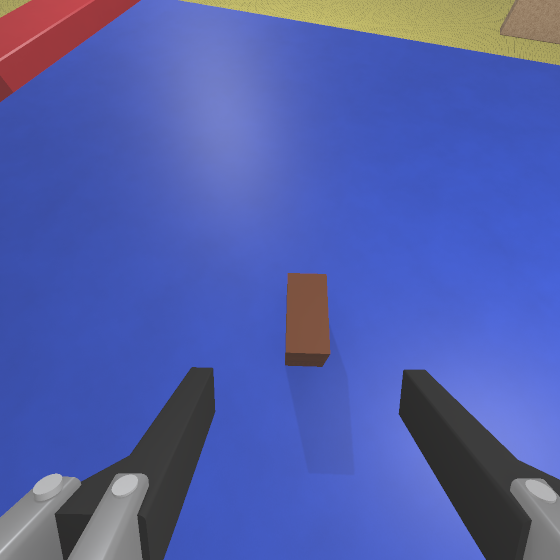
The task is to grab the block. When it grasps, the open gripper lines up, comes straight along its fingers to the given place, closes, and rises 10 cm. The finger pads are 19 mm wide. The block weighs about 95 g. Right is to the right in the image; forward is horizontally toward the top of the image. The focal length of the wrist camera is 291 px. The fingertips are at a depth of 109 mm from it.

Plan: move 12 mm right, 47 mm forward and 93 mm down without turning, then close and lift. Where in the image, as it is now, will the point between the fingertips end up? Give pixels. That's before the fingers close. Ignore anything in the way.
(310, 340)

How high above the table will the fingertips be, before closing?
54 mm

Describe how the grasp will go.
The fingers miss it, and close on air.

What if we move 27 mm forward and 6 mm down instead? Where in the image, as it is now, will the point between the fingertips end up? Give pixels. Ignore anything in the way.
(303, 328)

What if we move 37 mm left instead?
(209, 391)

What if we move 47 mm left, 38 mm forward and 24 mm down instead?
(208, 318)

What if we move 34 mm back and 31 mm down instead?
(305, 488)
